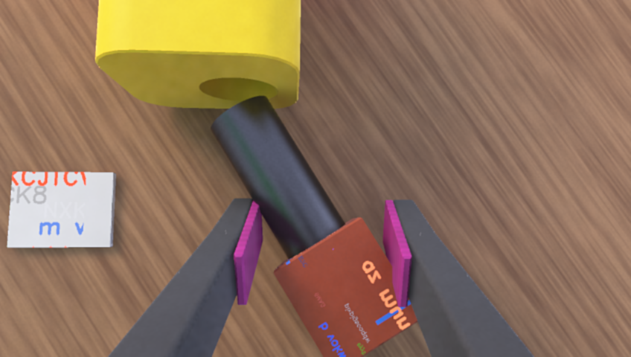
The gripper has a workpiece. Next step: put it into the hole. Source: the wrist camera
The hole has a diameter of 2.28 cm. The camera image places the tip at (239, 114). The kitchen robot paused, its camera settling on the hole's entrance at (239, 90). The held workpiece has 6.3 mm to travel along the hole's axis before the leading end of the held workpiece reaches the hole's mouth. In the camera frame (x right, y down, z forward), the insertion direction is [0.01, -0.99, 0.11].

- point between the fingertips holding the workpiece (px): (322, 220)
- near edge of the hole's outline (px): (239, 77)
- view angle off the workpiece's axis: 73.1°
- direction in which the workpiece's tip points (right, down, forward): [-0.52, -0.85, 0.09]
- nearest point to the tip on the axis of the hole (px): (238, 111)
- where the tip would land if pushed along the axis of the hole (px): (240, 94)
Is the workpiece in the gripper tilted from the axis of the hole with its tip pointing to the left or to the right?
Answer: left
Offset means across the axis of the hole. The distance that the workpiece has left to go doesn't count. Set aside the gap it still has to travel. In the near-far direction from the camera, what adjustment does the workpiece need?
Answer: Move it nearer the camera.
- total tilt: 32.2°
